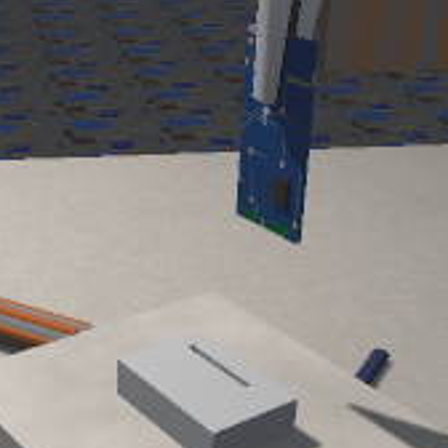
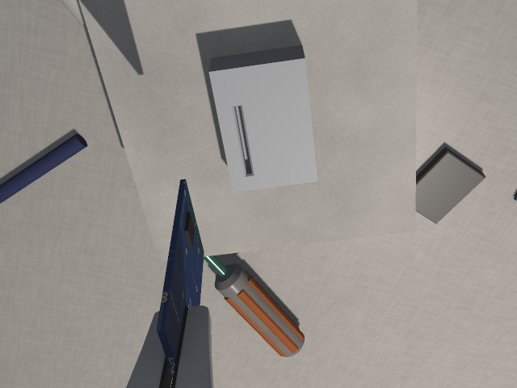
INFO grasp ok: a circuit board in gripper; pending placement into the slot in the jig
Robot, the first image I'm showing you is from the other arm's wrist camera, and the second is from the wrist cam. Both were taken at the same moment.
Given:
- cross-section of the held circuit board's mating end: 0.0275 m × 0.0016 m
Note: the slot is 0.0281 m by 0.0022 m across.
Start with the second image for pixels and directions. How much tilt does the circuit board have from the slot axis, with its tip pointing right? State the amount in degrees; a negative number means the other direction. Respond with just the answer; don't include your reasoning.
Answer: -1

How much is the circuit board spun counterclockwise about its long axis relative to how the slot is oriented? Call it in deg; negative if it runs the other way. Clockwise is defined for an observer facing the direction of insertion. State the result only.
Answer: 0

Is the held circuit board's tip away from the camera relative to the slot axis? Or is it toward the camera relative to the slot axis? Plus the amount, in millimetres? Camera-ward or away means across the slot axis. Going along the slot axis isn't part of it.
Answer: Away, 3.6 mm

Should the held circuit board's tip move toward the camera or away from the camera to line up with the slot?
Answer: Toward
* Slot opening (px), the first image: (219,364)
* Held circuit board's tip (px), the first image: (267,228)
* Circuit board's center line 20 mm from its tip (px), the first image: (272,165)
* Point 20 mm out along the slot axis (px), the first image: (223,309)
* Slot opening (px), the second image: (243,142)
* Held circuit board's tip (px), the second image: (192,217)
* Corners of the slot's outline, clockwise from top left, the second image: (234,107), (240,106), (252,174), (246,175)
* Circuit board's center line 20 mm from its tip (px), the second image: (187,260)
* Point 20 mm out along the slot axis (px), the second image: (243,170)
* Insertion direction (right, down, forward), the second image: [-0.01, -0.55, 0.83]
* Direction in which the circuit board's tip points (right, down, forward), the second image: [-0.03, -0.55, 0.83]
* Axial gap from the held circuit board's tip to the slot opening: 43.4 mm
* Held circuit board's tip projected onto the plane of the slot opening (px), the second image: (202,147)
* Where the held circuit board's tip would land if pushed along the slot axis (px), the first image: (255,351)
